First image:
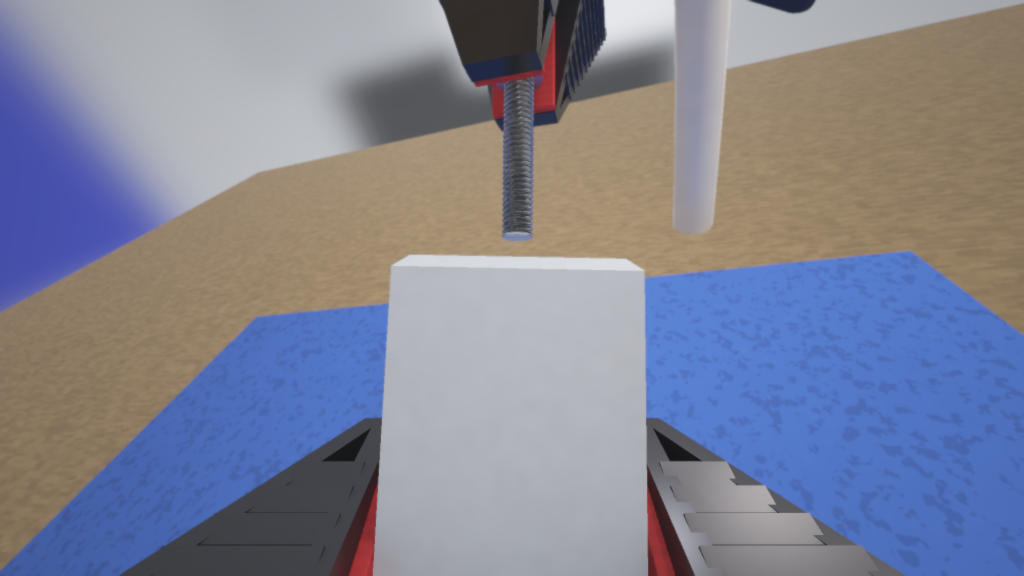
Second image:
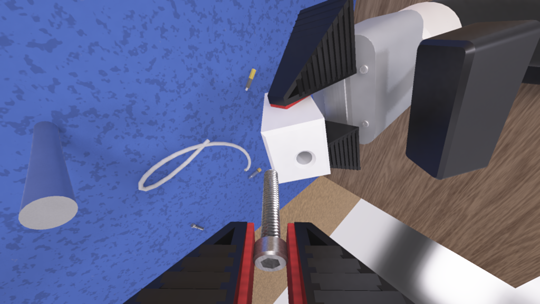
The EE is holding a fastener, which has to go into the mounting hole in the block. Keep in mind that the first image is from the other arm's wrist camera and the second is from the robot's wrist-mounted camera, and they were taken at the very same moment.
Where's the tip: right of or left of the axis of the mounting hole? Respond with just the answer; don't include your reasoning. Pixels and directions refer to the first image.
right
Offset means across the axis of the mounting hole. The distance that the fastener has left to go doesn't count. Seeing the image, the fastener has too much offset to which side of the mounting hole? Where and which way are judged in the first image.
The right
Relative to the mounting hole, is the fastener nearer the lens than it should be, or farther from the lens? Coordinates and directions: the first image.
Farther
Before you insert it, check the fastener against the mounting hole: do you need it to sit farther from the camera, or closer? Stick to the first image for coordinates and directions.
Closer
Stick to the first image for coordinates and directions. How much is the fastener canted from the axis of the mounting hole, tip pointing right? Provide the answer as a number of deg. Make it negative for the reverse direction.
0.8
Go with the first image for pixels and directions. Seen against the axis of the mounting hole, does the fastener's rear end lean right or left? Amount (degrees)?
left, 0.8°
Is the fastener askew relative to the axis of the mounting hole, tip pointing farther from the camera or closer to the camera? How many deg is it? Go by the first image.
closer, 0.4°
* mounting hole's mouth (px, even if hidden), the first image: [501, 268]
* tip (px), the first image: [517, 237]
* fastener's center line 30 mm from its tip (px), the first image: [518, 88]
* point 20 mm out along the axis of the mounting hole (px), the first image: [505, 136]
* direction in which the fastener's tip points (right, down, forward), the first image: [-0.01, 0.99, -0.11]
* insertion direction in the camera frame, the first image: [-0.03, 0.99, -0.10]
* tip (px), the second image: [271, 174]
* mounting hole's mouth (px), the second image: [304, 159]
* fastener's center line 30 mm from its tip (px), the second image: [270, 241]
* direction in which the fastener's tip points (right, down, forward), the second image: [0.01, -0.54, 0.84]
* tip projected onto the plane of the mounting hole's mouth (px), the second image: [271, 163]
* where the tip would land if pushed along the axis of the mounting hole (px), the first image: [516, 281]
